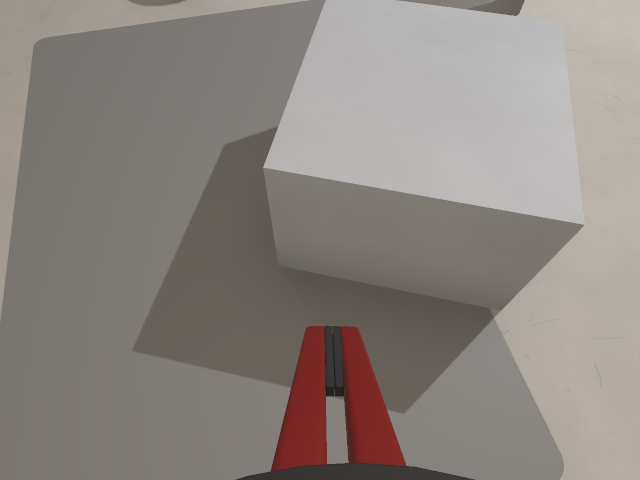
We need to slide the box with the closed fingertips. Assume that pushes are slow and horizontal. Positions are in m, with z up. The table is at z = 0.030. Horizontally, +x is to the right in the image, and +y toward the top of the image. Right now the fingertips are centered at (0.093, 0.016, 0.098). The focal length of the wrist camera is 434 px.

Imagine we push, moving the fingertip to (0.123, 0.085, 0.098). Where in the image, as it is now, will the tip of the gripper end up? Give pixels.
(400, 172)

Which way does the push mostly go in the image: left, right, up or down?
up

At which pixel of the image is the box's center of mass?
(414, 149)

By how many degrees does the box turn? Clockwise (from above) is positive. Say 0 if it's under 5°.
0
